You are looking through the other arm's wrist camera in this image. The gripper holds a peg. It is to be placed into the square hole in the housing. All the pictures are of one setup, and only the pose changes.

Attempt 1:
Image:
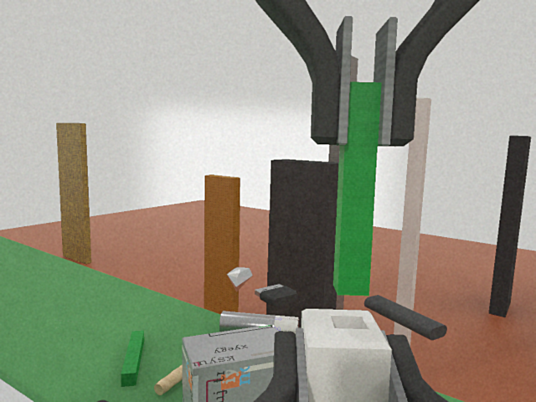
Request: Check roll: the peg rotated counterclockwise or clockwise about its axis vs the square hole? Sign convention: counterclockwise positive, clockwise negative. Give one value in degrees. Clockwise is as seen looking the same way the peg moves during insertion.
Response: 0.0
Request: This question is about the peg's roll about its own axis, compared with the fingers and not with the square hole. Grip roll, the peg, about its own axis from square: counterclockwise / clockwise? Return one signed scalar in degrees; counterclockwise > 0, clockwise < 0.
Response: 0.0
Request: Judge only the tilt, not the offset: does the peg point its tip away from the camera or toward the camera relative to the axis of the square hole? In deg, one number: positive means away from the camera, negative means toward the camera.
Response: 0.0

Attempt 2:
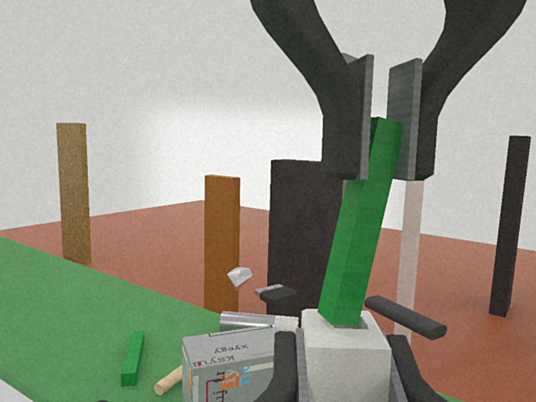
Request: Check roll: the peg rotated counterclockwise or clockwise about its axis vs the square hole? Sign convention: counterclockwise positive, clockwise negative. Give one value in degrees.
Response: 20.7
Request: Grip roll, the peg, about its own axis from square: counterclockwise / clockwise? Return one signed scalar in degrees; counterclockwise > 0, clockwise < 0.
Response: 7.3
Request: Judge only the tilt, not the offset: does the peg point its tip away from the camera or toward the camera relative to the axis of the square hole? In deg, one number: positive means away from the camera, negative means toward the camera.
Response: -3.9

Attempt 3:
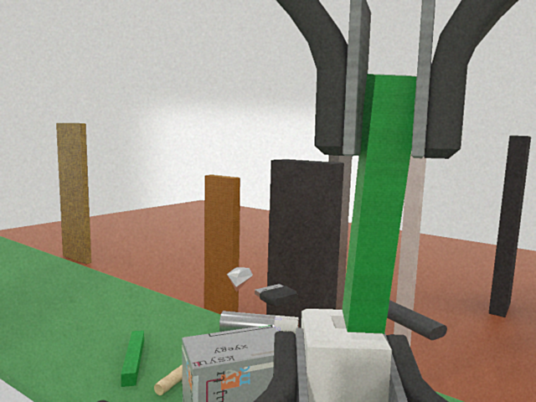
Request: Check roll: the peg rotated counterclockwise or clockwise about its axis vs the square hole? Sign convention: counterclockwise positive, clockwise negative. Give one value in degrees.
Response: -0.6
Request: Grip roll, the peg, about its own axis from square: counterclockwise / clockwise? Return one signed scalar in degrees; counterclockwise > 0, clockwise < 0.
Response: 18.8
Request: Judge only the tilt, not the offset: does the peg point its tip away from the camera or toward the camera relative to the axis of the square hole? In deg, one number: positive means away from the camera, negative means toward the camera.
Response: 11.3

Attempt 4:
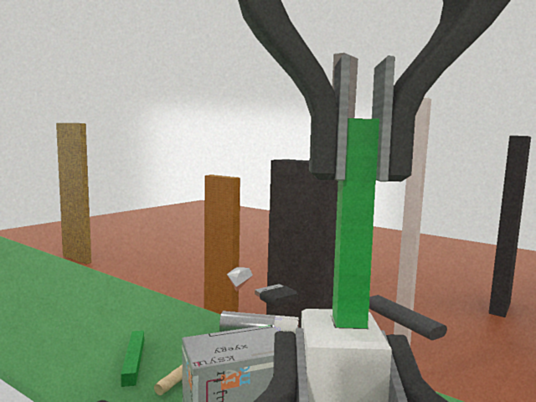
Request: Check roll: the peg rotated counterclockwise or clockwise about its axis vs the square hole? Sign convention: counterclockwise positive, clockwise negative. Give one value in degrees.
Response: 0.0
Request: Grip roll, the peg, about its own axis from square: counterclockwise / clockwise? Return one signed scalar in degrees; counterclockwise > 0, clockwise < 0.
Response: 0.4
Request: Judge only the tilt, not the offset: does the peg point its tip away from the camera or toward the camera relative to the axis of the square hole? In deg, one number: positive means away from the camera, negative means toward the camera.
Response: 0.0

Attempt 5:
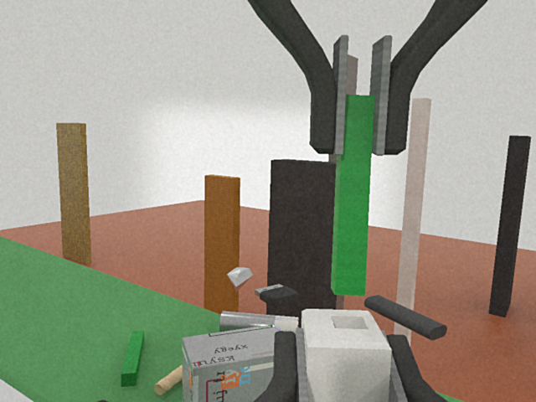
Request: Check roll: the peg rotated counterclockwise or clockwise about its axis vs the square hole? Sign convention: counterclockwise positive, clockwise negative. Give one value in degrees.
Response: 0.0
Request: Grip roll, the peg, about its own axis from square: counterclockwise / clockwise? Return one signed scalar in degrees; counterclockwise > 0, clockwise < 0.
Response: 0.1
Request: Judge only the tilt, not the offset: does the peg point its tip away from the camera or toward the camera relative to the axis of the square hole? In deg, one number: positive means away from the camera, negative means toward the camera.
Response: -6.0

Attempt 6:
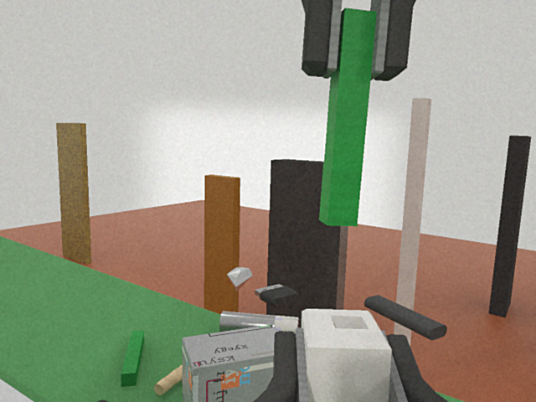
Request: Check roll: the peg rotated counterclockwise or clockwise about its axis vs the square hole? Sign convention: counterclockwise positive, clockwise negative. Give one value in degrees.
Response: 9.1
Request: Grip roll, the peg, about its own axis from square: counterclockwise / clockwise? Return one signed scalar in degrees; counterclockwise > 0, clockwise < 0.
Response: 9.1

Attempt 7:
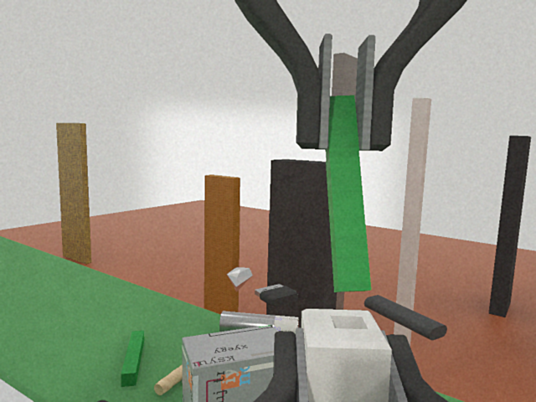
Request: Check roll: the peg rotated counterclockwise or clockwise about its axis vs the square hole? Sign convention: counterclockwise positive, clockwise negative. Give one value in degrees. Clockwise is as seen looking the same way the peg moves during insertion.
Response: 0.0
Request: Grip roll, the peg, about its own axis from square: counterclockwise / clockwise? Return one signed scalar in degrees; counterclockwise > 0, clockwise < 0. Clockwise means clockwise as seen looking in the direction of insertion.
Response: -0.6
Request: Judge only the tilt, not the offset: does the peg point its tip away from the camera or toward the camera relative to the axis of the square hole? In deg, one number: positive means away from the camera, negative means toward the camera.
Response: -20.4

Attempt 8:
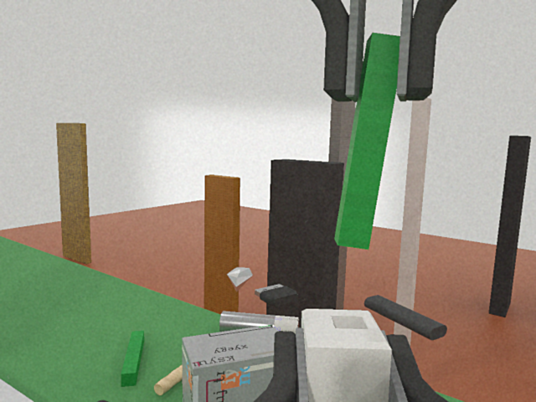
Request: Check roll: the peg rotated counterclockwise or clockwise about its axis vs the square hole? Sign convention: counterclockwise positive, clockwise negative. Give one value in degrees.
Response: -2.2
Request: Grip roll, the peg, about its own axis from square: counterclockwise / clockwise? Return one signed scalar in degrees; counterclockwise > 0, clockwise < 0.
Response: 16.9
